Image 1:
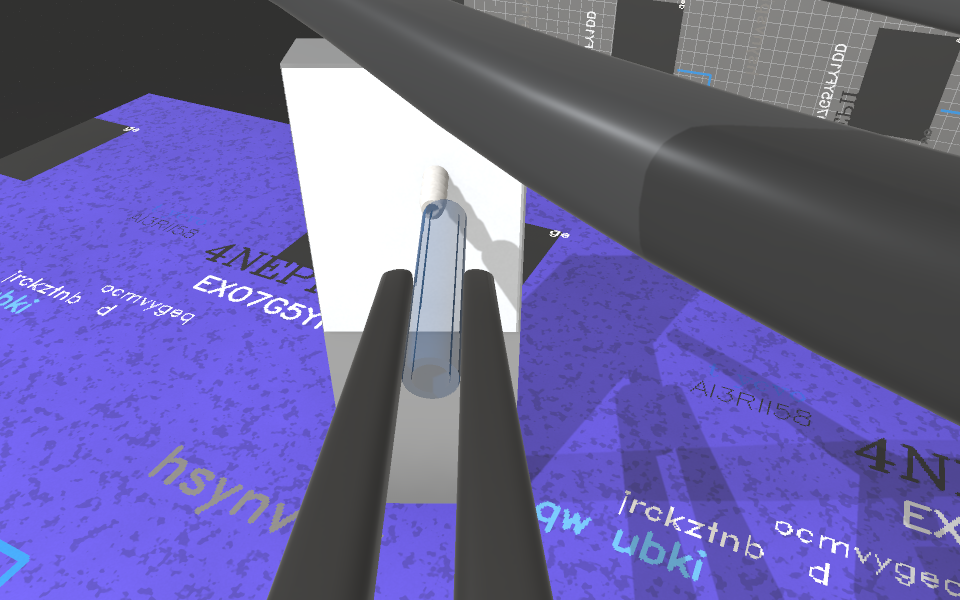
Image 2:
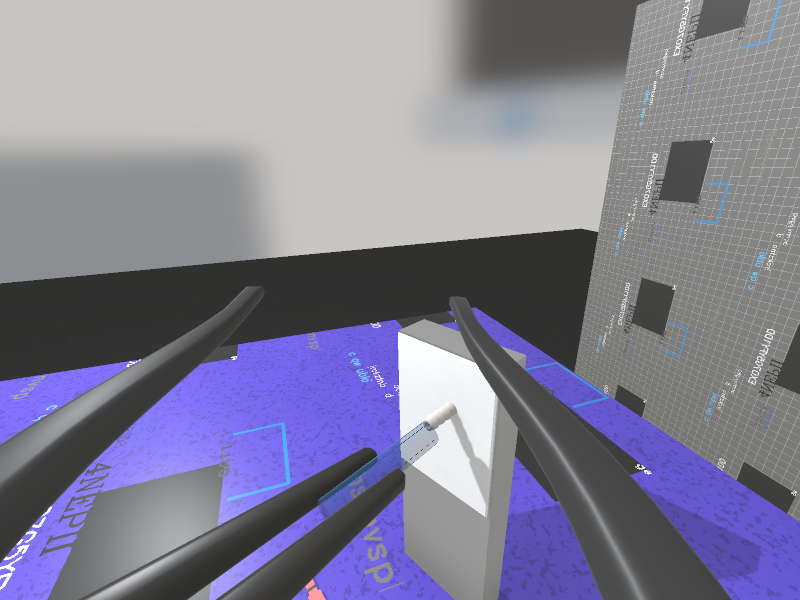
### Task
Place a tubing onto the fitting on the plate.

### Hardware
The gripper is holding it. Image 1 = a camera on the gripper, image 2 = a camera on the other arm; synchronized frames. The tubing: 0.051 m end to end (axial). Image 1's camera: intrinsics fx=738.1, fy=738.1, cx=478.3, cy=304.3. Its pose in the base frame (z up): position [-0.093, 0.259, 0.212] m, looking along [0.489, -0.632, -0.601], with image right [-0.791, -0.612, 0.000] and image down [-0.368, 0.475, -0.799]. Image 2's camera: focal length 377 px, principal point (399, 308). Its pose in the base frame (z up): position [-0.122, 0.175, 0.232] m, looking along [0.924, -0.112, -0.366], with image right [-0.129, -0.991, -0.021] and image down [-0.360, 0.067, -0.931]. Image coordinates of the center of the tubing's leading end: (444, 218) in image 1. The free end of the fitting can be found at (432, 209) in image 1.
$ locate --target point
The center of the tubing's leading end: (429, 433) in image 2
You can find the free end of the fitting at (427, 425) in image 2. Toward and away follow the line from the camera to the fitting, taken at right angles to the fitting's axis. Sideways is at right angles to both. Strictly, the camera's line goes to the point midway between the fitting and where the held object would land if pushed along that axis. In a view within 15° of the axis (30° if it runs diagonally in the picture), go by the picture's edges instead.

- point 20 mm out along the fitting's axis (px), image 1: (426, 258)
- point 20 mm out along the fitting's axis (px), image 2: (393, 450)
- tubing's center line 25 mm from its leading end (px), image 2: (384, 468)
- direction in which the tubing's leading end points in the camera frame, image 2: [0.71, -0.31, 0.63]
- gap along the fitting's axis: 2 mm
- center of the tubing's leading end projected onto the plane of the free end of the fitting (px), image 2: (432, 430)
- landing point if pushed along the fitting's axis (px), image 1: (445, 213)

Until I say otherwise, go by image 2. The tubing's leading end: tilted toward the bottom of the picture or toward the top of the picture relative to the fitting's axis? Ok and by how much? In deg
1 degree up

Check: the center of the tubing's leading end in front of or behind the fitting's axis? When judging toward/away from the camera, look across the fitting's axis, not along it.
in front

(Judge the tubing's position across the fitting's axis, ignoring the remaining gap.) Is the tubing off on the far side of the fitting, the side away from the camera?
No

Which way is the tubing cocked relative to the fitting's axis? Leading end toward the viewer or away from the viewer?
toward

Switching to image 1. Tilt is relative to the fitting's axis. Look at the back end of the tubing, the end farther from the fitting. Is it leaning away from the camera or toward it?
Away

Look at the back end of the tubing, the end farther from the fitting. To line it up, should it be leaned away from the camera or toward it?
Toward it
